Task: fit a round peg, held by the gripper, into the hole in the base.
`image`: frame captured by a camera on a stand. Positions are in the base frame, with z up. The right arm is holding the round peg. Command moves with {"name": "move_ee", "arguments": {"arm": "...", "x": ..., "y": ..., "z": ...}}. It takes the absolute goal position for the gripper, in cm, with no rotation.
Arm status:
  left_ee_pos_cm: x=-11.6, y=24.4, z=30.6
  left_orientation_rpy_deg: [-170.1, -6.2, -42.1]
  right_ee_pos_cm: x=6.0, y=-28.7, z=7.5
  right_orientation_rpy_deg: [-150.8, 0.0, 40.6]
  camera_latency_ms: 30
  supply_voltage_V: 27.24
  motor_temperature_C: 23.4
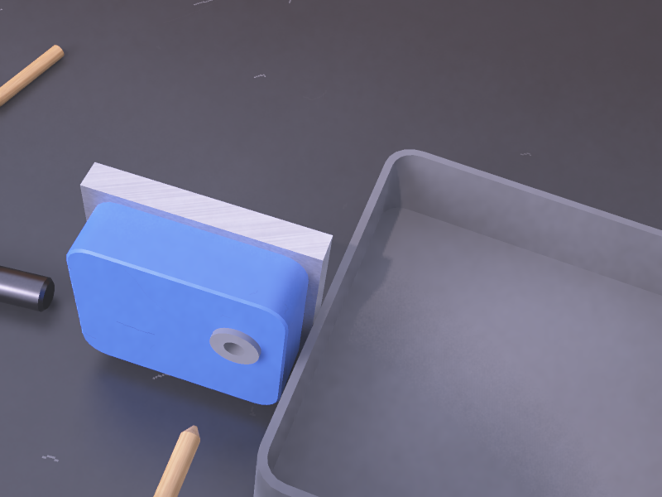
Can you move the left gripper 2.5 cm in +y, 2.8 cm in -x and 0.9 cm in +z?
{"name": "move_ee", "arguments": {"arm": "left", "x": -14.4, "y": 26.9, "z": 31.5}}
